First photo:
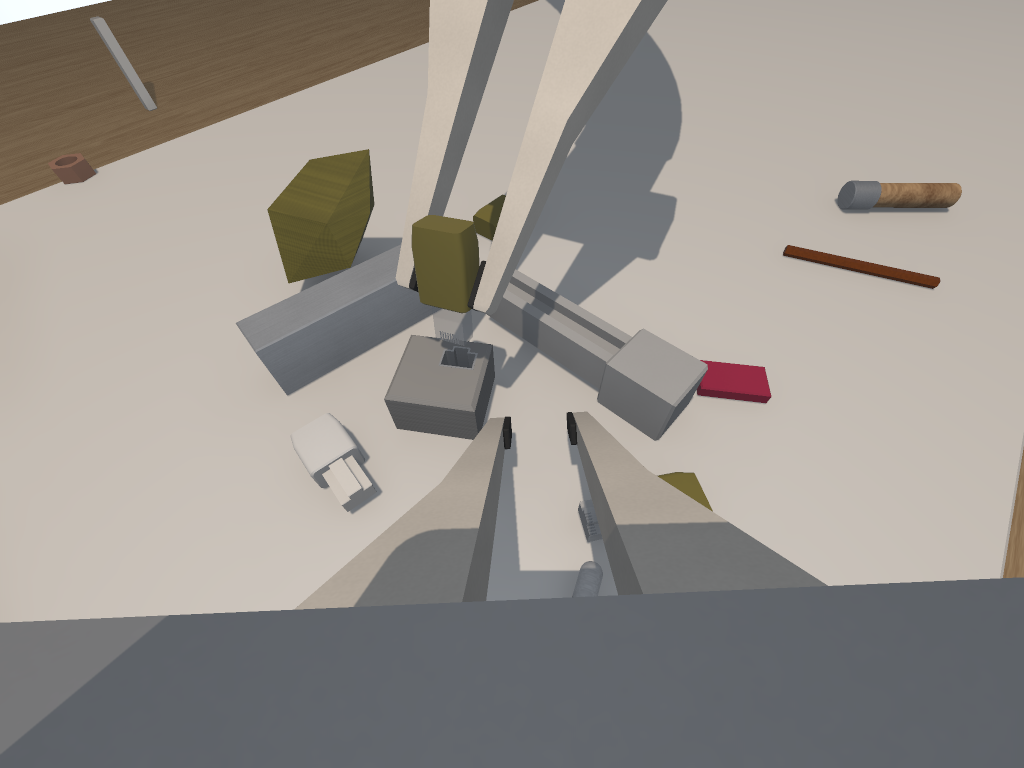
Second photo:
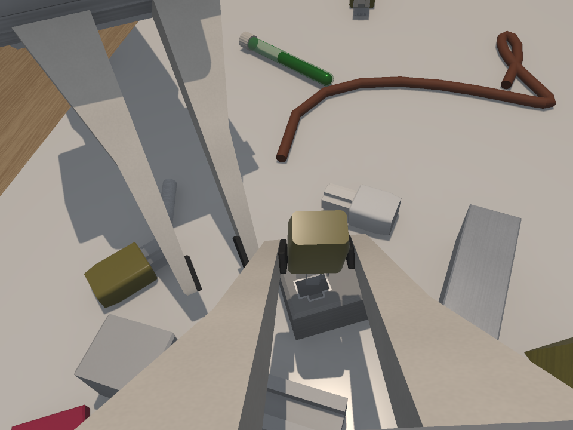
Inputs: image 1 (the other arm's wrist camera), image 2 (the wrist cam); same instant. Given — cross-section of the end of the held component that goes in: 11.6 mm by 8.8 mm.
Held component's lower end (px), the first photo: (454, 338)
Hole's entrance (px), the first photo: (458, 359)
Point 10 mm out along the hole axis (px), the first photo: (455, 341)
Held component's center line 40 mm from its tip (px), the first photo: (443, 226)
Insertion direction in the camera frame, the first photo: [0.02, 0.59, 0.81]
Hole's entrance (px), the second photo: (312, 285)
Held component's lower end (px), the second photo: (311, 270)
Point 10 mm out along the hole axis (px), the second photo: (311, 272)
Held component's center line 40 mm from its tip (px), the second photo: (319, 228)
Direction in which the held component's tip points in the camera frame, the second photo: [-0.01, 0.42, 0.91]
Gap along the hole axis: 12 mm
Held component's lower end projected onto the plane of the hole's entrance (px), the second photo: (312, 285)
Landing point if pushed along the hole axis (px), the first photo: (458, 359)

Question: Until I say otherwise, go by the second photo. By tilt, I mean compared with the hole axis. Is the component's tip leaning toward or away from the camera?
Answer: It's leaning away from the camera.

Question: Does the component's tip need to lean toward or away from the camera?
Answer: It needs to lean toward the camera.

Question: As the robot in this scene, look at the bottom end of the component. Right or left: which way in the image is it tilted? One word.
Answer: left

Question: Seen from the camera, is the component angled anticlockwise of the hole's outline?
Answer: No

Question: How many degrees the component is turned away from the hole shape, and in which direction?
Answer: 14° clockwise
